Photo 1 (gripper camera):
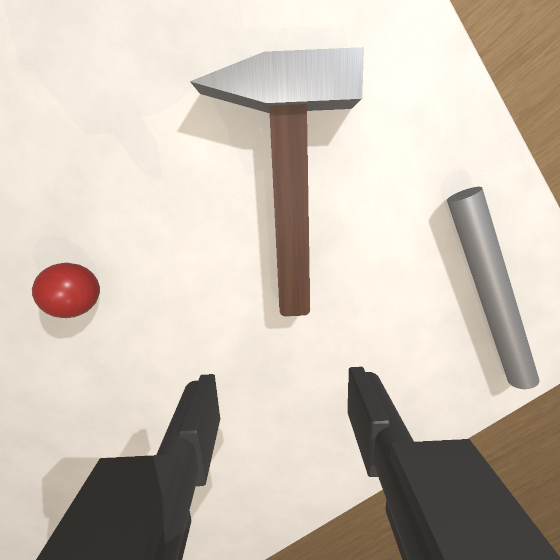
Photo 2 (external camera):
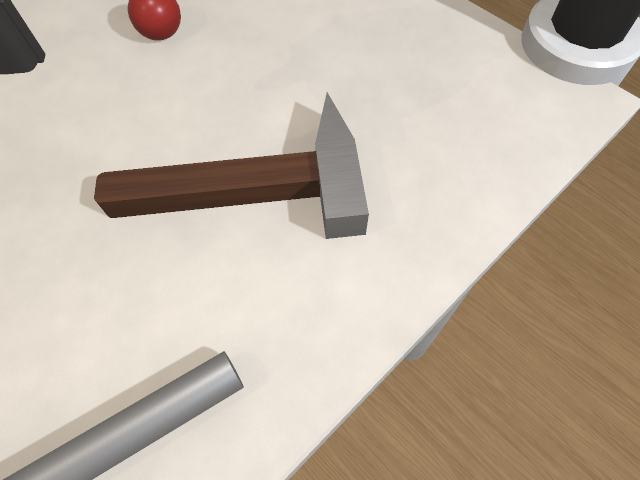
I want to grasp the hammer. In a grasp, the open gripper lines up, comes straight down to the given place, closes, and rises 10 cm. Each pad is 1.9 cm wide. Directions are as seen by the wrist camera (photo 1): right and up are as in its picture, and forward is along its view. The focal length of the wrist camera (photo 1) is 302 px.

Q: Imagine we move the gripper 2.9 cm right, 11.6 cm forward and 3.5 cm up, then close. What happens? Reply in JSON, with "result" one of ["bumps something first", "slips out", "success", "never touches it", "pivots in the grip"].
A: {"result": "bumps something first"}

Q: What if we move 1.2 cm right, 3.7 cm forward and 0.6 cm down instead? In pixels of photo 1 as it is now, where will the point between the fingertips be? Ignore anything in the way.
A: (305, 378)

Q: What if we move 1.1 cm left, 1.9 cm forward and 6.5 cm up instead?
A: (258, 235)
